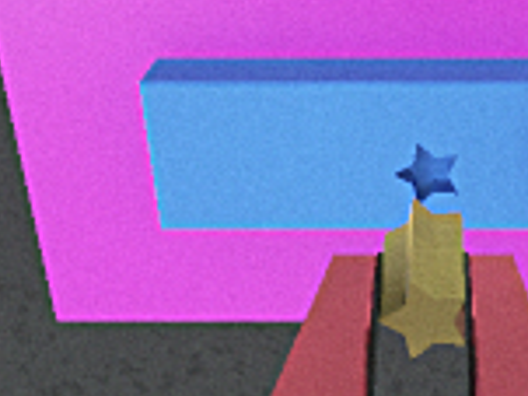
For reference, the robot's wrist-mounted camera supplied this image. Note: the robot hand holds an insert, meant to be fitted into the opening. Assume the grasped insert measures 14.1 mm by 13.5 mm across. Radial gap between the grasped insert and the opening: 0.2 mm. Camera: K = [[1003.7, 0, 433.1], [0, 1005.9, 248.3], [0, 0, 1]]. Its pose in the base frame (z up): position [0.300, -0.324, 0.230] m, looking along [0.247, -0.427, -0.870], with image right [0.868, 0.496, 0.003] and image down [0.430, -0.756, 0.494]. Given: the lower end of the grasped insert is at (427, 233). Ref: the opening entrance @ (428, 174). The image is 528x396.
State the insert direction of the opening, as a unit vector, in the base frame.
[0.00, 0.00, -1.00]
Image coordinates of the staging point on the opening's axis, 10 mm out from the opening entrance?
(428, 195)
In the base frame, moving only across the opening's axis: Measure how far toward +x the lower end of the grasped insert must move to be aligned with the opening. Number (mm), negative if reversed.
5
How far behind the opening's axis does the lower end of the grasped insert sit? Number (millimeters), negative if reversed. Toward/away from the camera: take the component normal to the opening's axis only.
-10
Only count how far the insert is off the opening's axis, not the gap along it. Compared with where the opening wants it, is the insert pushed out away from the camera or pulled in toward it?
Pulled in
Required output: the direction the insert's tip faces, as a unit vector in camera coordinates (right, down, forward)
[0.00, -0.49, 0.87]
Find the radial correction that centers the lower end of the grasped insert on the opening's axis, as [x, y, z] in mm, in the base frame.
[5.1, -8.5, 0.0]
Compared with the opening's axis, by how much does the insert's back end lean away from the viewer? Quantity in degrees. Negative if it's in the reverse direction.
0
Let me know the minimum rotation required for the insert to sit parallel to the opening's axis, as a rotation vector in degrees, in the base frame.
[0, 0, 0]
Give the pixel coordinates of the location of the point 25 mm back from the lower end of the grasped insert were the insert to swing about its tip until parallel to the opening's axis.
(426, 313)
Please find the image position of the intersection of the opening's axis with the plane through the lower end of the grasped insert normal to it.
(428, 282)
